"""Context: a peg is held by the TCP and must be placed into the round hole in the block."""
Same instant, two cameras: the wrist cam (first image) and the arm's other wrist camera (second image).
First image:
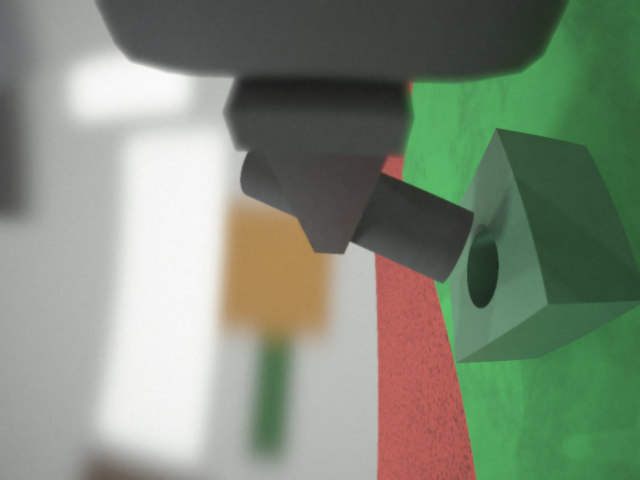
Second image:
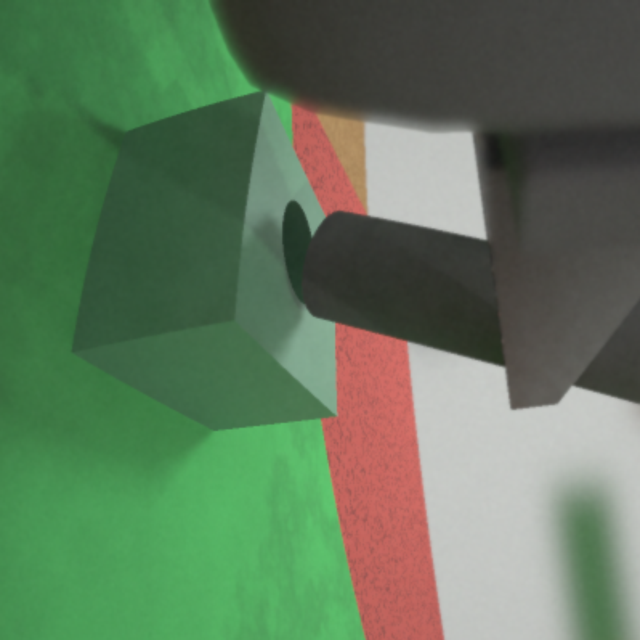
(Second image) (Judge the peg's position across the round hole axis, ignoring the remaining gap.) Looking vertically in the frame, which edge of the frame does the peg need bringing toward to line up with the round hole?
The top edge

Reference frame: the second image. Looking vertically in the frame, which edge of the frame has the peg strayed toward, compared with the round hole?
The bottom edge

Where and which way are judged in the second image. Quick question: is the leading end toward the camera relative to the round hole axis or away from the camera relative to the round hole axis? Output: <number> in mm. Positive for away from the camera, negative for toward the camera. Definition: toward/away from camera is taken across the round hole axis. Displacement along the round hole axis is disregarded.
-5.5

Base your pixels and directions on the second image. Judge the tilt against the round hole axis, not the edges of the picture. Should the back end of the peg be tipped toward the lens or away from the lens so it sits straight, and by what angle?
Away from the lens, 15°

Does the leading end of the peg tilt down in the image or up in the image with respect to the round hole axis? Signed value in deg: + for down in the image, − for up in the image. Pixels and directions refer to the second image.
-19

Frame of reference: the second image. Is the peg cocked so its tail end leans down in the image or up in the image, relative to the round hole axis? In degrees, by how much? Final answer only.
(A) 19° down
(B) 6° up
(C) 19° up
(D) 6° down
A
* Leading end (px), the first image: (457, 247)
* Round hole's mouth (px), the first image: (481, 269)
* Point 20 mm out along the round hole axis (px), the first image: (426, 267)
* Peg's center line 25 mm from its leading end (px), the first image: (390, 217)
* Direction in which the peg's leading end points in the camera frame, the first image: [0.89, 0.41, -0.22]
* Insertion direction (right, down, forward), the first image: [1.00, 0.05, -0.04]
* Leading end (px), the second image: (331, 264)
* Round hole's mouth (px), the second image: (300, 252)
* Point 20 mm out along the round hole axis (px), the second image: (377, 239)
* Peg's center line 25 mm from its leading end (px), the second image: (427, 286)
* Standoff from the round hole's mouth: 8.9 mm
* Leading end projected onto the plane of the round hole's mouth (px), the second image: (296, 270)
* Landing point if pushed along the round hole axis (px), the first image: (480, 249)
